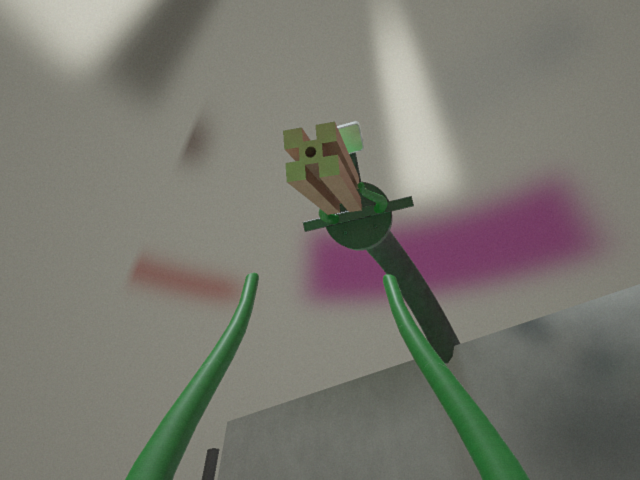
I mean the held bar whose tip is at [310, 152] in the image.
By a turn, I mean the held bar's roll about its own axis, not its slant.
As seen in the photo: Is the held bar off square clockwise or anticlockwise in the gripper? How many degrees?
clockwise, 7°
